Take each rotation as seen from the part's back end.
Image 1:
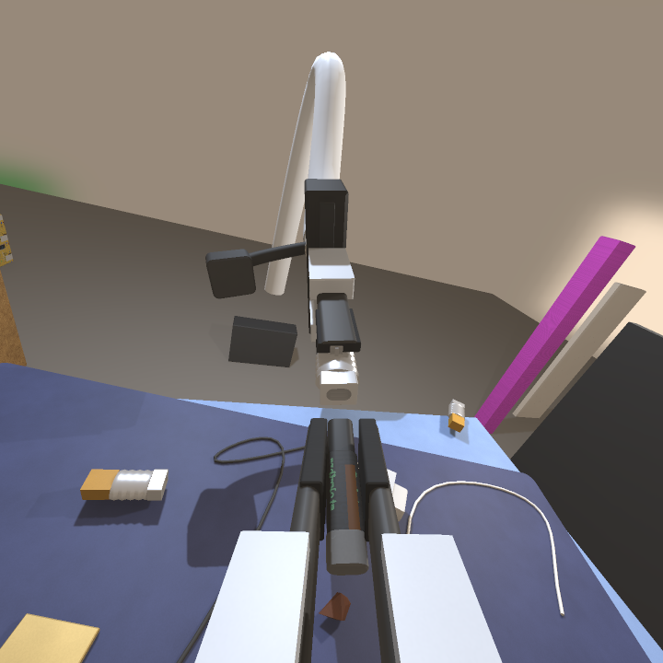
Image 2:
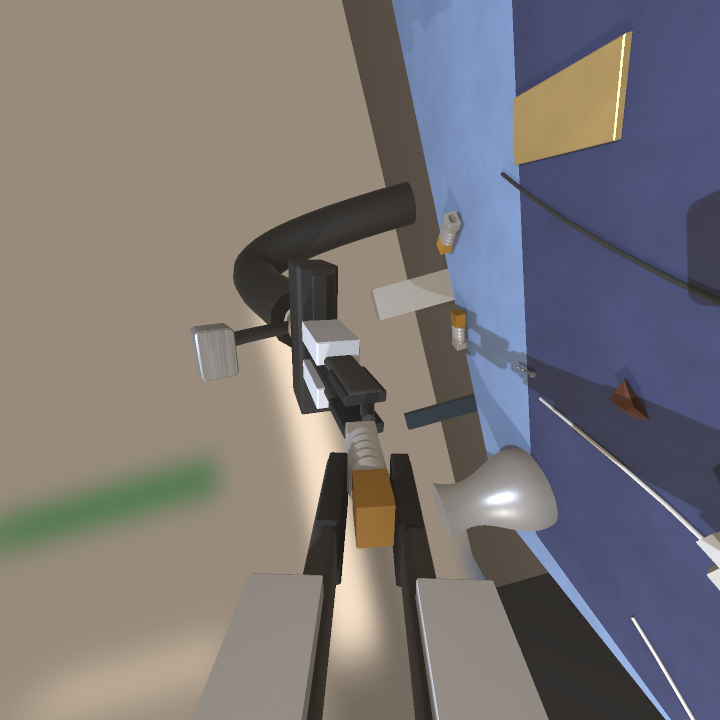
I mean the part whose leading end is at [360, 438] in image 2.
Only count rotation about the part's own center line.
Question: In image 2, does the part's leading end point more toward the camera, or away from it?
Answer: Away
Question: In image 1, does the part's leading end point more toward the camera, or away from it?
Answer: Toward
